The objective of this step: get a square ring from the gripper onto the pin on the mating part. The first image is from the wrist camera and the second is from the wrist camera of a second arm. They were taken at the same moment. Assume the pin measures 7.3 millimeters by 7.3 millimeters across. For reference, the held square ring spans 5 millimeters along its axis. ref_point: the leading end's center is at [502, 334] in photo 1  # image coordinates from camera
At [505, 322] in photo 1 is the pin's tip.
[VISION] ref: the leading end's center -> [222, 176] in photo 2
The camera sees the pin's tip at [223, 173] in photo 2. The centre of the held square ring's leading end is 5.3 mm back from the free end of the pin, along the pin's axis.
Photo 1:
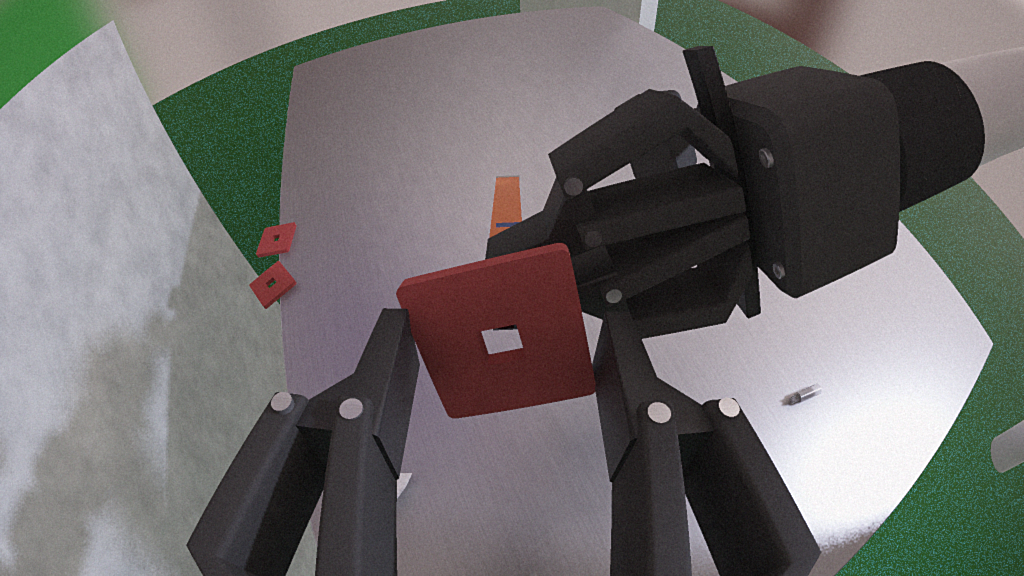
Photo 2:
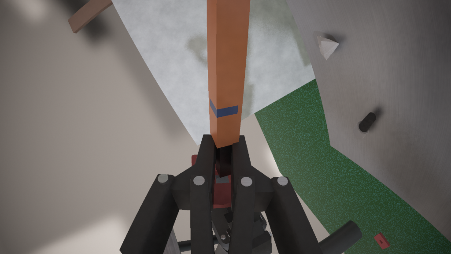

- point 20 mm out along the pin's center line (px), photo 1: [505, 374]
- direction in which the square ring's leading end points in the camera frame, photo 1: [0.03, -0.43, 0.90]
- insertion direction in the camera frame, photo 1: [0.00, -0.52, 0.85]
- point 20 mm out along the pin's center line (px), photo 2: [223, 188]
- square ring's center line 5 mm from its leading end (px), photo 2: [221, 180]
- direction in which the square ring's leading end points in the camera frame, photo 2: [0.14, -0.75, -0.64]
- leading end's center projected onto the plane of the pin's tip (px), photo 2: [222, 172]
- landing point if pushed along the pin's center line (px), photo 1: [502, 322]
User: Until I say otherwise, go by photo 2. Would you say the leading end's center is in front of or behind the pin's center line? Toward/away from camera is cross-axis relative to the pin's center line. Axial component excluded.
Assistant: behind
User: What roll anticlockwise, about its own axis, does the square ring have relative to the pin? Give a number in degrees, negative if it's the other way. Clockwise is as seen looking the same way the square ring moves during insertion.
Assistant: 12
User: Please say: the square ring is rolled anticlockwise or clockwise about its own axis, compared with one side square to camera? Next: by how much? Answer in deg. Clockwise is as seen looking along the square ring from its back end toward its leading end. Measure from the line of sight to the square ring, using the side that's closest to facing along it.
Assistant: 19° clockwise
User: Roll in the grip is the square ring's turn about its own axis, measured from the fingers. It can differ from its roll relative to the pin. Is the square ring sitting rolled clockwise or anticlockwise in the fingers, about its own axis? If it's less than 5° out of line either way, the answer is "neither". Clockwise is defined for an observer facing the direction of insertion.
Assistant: anticlockwise
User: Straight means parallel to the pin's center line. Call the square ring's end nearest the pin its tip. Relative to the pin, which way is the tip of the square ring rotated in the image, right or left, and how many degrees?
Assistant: Right, 7 degrees
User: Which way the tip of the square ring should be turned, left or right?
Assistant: It should be turned to the left.
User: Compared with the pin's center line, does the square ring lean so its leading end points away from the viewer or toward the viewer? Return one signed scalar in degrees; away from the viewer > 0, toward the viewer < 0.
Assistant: 1
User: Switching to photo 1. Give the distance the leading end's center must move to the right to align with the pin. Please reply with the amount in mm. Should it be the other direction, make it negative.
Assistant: 1
